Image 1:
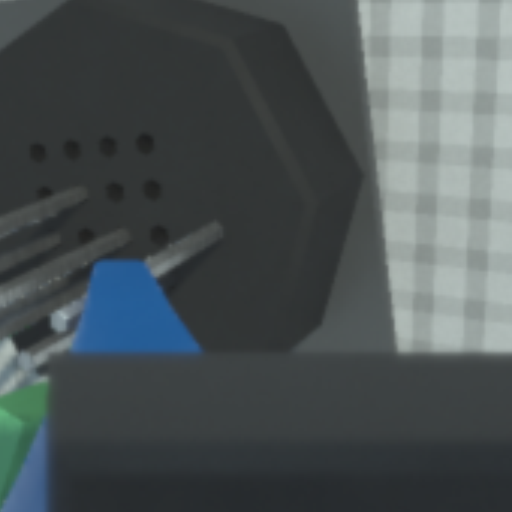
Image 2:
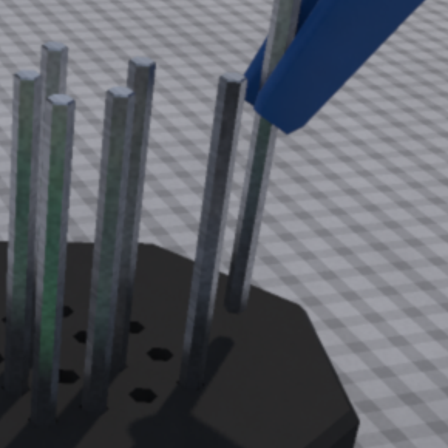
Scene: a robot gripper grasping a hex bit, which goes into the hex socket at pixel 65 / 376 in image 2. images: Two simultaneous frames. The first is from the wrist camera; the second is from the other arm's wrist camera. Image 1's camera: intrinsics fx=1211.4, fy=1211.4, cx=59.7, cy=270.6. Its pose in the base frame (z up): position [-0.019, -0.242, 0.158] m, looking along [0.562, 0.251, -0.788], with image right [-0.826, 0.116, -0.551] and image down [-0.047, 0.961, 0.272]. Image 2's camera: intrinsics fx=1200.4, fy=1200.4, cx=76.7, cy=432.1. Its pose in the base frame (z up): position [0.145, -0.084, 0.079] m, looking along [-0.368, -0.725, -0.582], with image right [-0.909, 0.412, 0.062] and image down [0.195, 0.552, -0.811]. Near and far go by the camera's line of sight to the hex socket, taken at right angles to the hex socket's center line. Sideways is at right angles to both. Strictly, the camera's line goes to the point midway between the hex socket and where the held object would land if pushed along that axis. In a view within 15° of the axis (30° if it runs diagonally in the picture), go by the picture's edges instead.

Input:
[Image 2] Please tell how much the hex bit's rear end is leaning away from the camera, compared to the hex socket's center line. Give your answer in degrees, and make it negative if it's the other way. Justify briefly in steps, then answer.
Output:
If it were straight, the hex bit would be seen about 61° from end-on
It's seen about 60° from end-on
Its rear end leans 61 - 60 = 1° closer to the camera, so its leading end points farther from the camera
Answer: -1
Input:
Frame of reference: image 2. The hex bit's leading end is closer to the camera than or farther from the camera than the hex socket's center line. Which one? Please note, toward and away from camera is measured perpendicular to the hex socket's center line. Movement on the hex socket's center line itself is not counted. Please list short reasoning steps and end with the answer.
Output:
Image 2: leading end at (234, 309), hex socket at (65, 376)
Image 1: leading end at (215, 230), hex socket at (86, 238)
Let g be the gap along the axis, d the offset away from image 2's camera, and s the offset to the right in image 2
s ≈ 20.5 mm
In image 2 it looks 10.4 mm out along the axis: 0.84 g + 0.54 d - 0.04 s = 10.4
In image 1 it looks -17.9 mm out along the axis: 0.59 g - 0.65 d - 0.48 s = -17.9
Solving: g = 3.4 mm, d = 15.5 mm
Answer: farther
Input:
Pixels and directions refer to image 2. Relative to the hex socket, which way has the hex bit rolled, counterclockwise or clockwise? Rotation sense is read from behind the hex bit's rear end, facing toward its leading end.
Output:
clockwise
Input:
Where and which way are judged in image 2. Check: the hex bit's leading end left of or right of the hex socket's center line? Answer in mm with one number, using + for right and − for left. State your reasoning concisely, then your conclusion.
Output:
Leading end at (234, 309), hex socket at (65, 376)
Gap along the axis ≈ 3.5 mm
Pushed straight in, it lands at (230, 331)
Its miss has a component of 158.4 px right
Scale that way ≈ 7.72 px/mm
Offset = 158.4 / 7.72 = 20.5 mm
Answer: 20.5
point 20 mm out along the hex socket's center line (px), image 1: (16, 271)
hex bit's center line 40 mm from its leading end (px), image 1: (71, 315)
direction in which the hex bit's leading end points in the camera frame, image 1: [0.55, -0.29, 0.78]
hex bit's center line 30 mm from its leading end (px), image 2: (271, 89)
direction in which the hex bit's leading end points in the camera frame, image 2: [-0.07, 0.80, 0.60]
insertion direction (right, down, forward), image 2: [-0.06, 0.81, 0.58]
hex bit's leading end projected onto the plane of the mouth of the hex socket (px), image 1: (225, 224)
